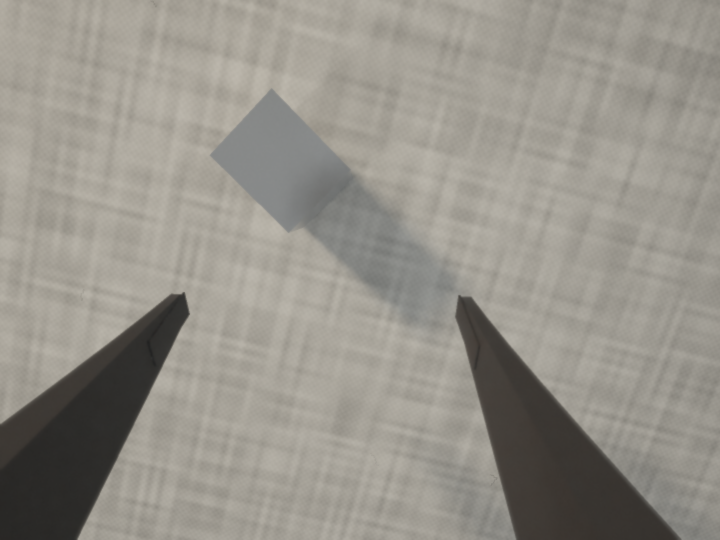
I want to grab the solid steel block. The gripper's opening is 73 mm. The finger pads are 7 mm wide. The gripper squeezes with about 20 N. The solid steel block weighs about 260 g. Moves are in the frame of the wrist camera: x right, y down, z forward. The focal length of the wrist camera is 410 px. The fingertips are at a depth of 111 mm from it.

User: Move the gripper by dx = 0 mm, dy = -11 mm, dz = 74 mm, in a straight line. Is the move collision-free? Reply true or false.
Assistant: false
